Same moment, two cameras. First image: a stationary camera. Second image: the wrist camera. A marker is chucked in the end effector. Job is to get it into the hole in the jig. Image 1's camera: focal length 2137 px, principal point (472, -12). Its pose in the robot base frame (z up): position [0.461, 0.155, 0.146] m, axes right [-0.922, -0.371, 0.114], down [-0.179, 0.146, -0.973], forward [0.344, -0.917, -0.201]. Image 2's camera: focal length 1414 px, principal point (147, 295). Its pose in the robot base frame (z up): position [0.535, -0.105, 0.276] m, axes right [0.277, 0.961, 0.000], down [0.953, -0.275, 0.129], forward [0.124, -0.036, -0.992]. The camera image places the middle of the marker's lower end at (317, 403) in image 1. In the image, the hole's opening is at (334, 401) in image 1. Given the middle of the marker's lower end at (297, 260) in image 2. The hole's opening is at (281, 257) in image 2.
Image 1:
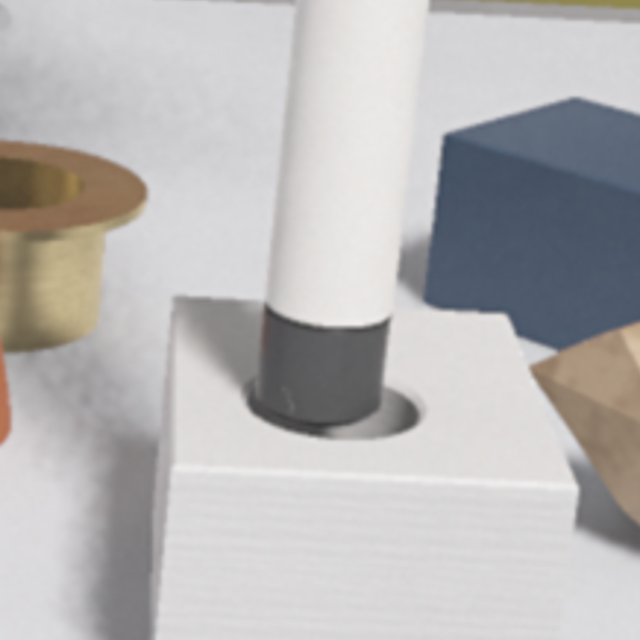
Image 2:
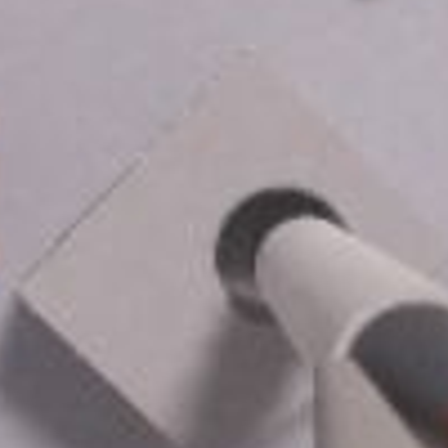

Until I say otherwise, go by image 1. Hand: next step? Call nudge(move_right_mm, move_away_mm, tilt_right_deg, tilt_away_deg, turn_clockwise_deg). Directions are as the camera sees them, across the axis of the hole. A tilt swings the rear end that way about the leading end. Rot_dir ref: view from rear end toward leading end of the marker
nudge(2.1, 1.7, 0, 0, 0)
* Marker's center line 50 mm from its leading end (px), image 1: (358, 36)
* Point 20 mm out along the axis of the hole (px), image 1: (349, 258)
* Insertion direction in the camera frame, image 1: [-0.11, 0.97, 0.20]
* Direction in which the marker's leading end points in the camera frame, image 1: [-0.12, 0.97, 0.20]
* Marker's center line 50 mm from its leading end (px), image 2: (335, 297)
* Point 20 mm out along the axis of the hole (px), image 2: (293, 270)
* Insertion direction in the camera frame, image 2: [0.00, -0.13, 0.99]
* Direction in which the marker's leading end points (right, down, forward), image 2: [0.00, -0.12, 0.99]
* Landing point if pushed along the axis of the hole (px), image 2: (297, 260)
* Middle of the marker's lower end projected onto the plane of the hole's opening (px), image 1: (317, 404)
